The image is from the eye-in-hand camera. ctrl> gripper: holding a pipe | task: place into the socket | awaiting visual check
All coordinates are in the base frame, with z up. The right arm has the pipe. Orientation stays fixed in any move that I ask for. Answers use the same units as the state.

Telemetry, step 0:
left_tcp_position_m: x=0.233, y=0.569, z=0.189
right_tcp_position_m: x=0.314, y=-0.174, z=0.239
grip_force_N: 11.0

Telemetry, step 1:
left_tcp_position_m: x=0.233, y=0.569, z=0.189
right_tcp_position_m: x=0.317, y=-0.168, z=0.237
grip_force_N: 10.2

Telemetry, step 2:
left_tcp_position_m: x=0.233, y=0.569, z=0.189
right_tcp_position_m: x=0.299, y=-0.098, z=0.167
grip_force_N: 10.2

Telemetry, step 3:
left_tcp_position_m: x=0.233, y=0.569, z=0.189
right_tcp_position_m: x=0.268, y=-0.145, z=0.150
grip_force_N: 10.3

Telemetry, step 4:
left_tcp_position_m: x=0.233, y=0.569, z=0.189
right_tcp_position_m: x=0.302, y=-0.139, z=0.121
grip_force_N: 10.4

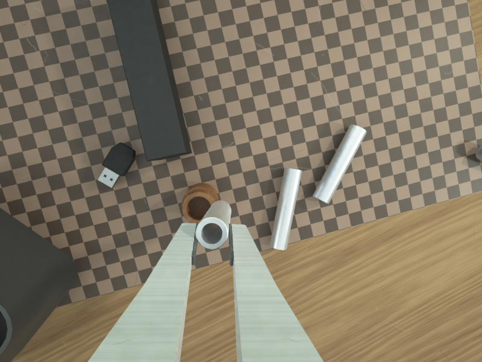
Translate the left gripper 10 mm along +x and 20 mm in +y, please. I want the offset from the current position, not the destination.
x=0.010, y=0.020, z=0.000

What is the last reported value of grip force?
10.4 N
